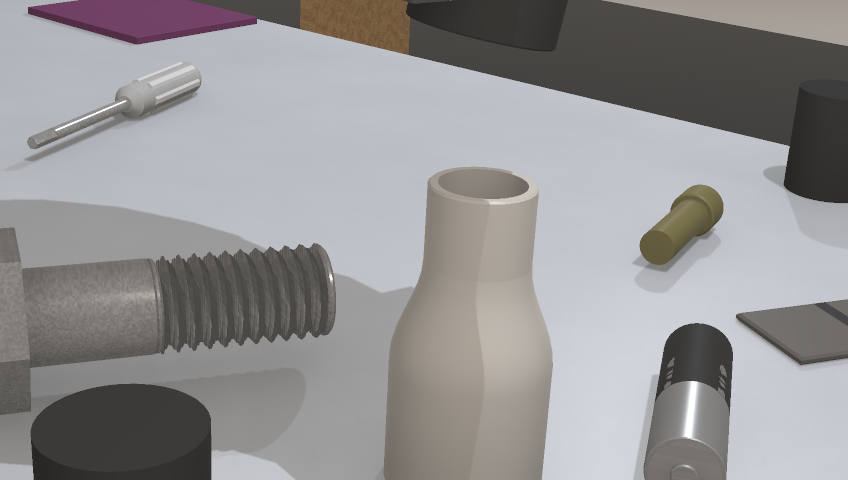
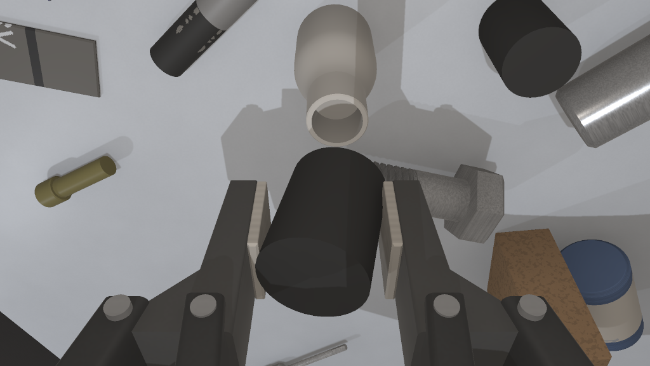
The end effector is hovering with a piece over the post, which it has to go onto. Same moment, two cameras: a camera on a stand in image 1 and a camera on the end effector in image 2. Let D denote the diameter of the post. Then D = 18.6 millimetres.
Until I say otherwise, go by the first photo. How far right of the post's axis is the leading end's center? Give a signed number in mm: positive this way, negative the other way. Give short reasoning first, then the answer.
Leading end at x=480, y=31, post at x=483, y=183
Gap along the axis ≈ 24.8 mm
Pushed straight on, it lands at x=470, y=177
Its miss has a component of 13.4 px left
Scale that way ≈ 5.97 px/mm
Offset = 13.4 / 5.97 = 2.2 mm
So: -2.2
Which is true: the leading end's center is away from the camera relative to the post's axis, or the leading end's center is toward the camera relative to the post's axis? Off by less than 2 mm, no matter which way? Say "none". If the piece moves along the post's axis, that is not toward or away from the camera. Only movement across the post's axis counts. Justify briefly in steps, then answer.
The first photo: leading end at x=480, y=31, post at x=483, y=183
The second photo: leading end at x=339, y=185, post at x=337, y=122
Let g be the gap along the axis, d the offset away from the first photo's camera, and s the offset to the right in the first photo
s ≈ -2.2 mm
In the first photo it looks 24.4 mm out along the axis: 0.95 g + 0.32 d = 24.4
In the second photo it looks -0.1 mm across the axis (right is positive): -0.65 d - 0.76 s = -0.1
Solving: g = 24.8 mm, d = 2.7 mm
So: away
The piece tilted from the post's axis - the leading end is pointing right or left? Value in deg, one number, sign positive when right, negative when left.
-10
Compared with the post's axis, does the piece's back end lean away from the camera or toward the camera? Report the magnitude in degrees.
away, 6°
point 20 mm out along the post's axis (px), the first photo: x=491, y=65
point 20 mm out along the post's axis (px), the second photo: x=338, y=163
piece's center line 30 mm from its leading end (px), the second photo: x=313, y=273
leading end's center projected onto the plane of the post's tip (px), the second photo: x=337, y=132
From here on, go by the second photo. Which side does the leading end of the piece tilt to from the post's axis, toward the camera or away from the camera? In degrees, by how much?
away, 2°
